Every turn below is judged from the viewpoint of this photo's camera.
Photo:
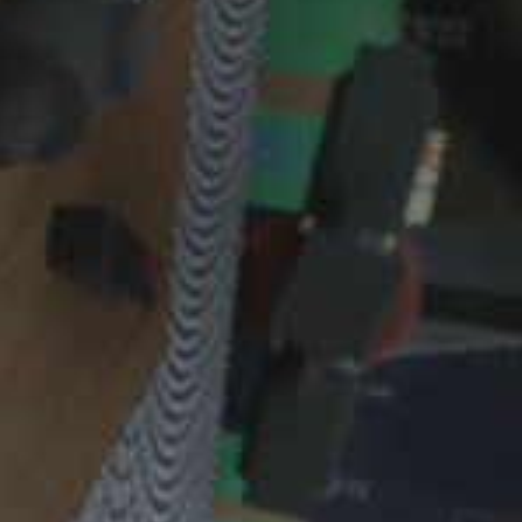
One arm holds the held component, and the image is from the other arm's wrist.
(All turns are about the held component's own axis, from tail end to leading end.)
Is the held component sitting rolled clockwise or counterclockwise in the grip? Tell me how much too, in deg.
Clockwise, 12°
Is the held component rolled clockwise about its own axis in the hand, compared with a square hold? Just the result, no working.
Yes
